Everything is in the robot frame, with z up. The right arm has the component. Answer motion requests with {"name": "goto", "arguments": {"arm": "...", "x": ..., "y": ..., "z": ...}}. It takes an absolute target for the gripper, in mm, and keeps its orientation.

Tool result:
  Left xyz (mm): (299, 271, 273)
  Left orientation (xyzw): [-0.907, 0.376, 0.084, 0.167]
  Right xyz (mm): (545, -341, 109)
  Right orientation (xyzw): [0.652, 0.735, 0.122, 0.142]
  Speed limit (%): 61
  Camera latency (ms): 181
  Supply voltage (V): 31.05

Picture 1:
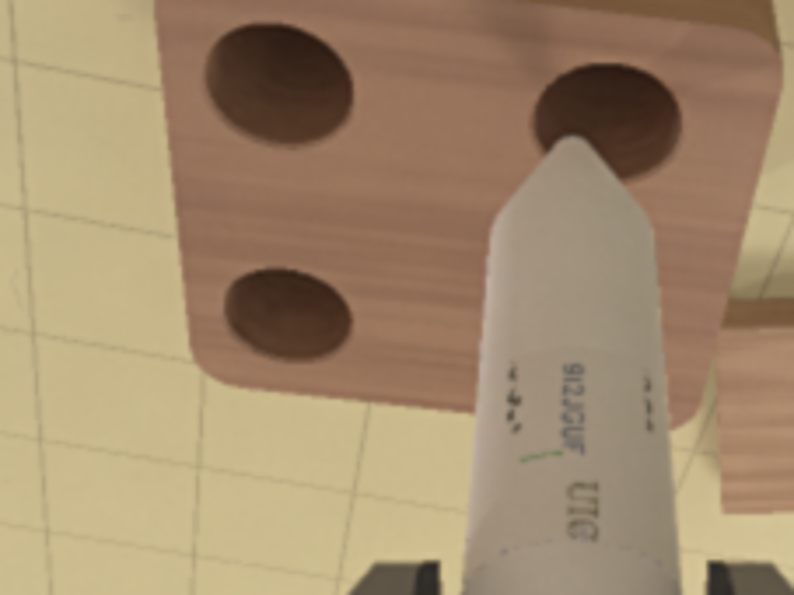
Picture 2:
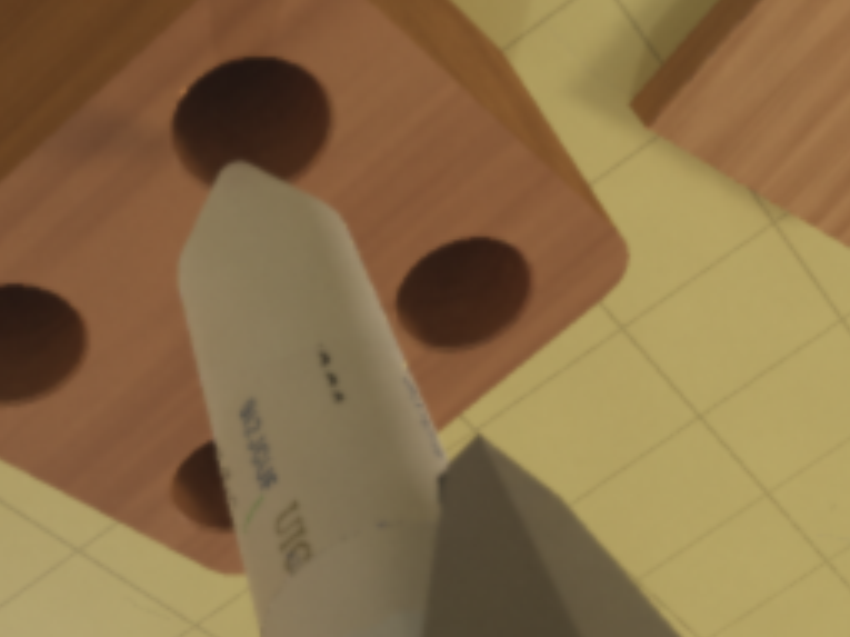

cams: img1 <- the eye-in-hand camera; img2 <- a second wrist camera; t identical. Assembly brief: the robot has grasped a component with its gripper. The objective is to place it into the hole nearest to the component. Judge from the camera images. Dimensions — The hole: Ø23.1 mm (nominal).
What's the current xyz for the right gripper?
(545, -341, 109)
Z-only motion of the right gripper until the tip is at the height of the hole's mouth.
{"name": "goto", "arguments": {"arm": "right", "x": 545, "y": -341, "z": 103}}
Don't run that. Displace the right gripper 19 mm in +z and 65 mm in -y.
{"name": "goto", "arguments": {"arm": "right", "x": 545, "y": -406, "z": 128}}
